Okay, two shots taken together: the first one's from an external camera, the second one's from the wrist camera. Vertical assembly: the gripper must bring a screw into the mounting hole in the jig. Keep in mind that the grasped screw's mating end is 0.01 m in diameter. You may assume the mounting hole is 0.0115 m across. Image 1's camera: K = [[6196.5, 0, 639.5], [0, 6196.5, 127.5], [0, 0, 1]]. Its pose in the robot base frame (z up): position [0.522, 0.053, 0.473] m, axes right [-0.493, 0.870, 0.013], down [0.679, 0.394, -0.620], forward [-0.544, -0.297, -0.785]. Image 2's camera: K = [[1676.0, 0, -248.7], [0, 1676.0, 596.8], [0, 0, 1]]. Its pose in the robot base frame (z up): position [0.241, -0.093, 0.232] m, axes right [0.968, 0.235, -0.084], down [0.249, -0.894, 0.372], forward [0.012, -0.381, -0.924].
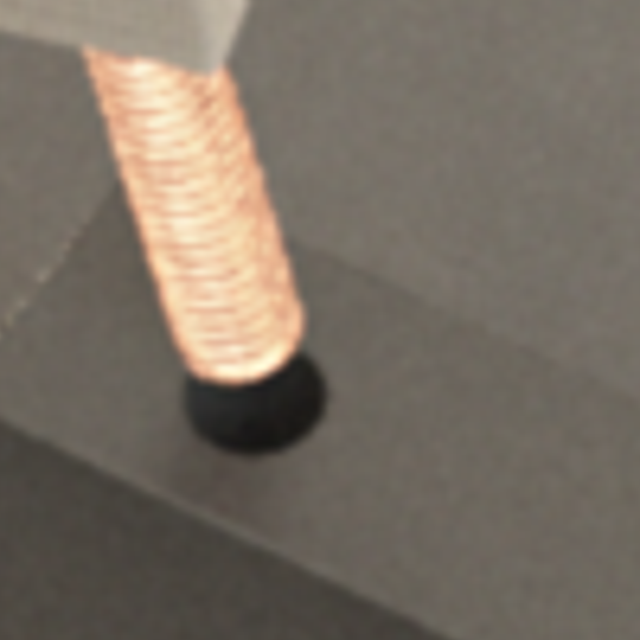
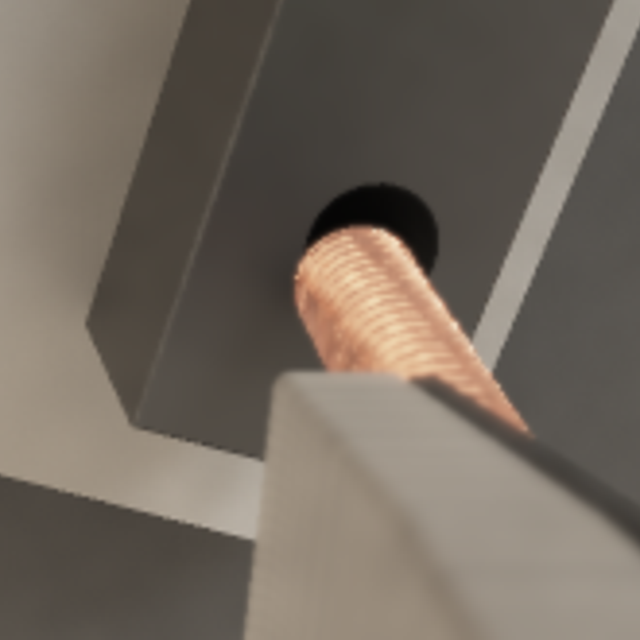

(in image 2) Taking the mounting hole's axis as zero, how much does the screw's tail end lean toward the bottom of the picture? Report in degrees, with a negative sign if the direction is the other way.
10
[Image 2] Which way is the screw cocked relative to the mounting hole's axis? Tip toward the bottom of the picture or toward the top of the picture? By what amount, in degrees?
up, 10 degrees
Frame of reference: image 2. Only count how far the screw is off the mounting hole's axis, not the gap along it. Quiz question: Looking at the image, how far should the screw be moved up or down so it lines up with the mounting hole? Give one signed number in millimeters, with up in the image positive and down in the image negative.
+1.8 mm
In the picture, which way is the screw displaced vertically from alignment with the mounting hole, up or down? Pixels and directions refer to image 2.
Down
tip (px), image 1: (240, 334)
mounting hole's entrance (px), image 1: (255, 396)
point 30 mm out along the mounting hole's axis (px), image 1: (240, 160)
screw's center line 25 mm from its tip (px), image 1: (176, 123)
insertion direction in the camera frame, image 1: [-0.01, 0.62, 0.78]
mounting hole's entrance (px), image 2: (371, 249)
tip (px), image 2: (351, 279)
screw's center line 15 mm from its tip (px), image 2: (391, 348)
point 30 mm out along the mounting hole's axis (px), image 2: (479, 325)
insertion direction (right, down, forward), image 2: [0.08, -0.37, 0.92]
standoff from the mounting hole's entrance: 4.3 mm
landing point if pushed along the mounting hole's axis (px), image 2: (339, 269)
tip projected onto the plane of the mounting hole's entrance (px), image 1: (243, 367)
